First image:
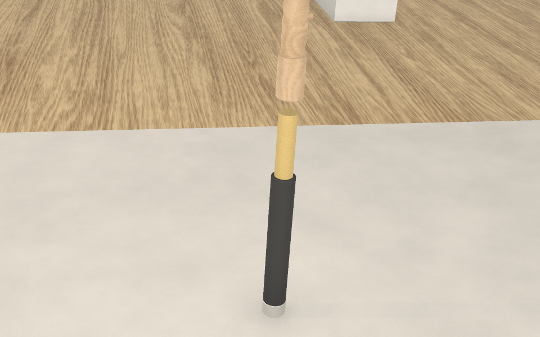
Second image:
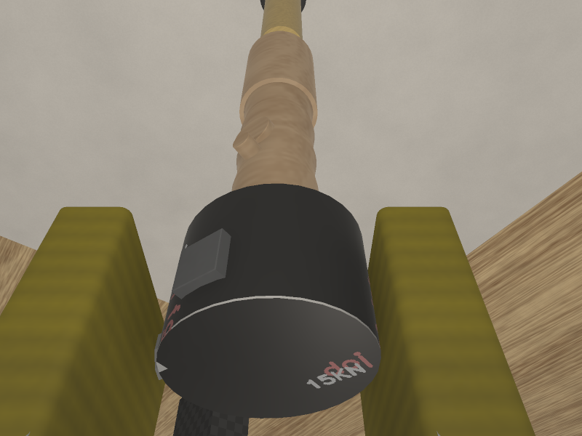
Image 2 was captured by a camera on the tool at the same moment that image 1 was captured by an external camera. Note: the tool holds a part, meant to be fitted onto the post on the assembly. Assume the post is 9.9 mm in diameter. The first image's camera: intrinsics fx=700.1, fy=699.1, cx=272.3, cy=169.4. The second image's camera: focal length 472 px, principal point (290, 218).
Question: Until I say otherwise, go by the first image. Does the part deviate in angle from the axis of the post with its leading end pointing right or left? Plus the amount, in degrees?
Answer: 0°
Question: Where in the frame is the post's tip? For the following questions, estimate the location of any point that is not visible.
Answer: (288, 112)
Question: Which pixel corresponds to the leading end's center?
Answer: (289, 96)
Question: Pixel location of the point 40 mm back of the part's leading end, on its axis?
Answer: (295, 17)
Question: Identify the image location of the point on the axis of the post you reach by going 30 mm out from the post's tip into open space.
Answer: (292, 54)
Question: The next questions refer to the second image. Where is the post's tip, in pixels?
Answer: (281, 48)
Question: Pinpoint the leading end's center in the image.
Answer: (280, 63)
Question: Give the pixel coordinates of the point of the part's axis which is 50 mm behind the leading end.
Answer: (274, 218)
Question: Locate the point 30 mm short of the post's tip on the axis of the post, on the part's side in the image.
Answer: (278, 113)
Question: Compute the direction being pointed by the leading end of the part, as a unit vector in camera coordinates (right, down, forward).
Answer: [0.00, -0.66, 0.75]
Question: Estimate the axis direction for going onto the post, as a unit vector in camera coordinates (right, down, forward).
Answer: [0.00, -0.66, 0.75]
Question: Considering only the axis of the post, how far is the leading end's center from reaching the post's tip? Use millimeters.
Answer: 8.3 mm
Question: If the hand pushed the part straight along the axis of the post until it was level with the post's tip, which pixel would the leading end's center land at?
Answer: (281, 48)
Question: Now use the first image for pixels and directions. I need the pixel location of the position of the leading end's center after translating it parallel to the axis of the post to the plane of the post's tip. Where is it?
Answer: (288, 112)
